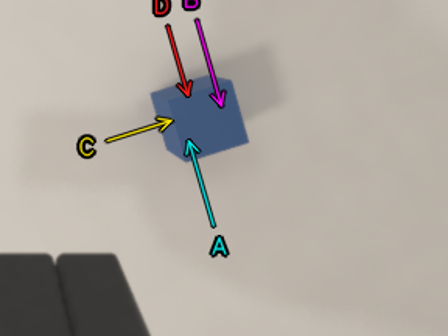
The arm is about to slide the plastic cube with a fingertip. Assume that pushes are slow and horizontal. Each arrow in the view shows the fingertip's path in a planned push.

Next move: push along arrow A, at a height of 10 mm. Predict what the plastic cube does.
It slides, and turns clockwise by about 15° (seen from above).
